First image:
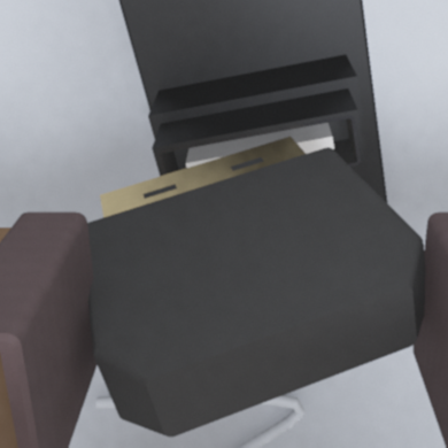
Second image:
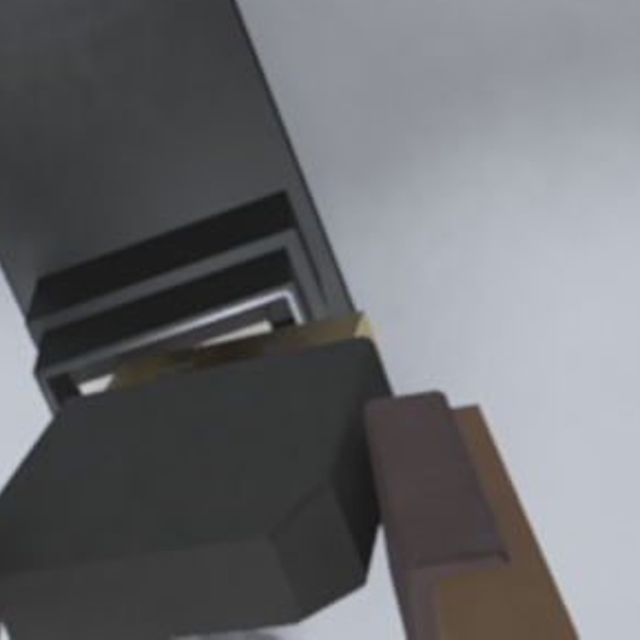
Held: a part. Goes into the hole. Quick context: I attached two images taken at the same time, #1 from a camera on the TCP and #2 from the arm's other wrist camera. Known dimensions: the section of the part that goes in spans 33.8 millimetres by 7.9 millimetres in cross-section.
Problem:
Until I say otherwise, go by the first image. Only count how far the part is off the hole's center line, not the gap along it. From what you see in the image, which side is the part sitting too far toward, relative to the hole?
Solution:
The left

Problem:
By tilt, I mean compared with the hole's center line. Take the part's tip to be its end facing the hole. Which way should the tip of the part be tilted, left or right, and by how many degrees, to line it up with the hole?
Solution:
Right, 16 degrees

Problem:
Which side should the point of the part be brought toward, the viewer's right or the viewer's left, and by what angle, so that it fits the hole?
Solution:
The viewer's right, 16°

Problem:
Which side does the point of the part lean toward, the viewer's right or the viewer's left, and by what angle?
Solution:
The viewer's left, 16°

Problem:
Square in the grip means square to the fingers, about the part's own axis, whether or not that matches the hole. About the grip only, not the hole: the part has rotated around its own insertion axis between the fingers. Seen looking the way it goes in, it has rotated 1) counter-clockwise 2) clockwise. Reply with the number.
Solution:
1

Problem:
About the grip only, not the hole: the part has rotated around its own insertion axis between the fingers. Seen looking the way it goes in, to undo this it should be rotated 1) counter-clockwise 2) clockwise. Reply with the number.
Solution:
2

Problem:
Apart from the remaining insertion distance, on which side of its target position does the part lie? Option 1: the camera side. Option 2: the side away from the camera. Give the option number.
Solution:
2
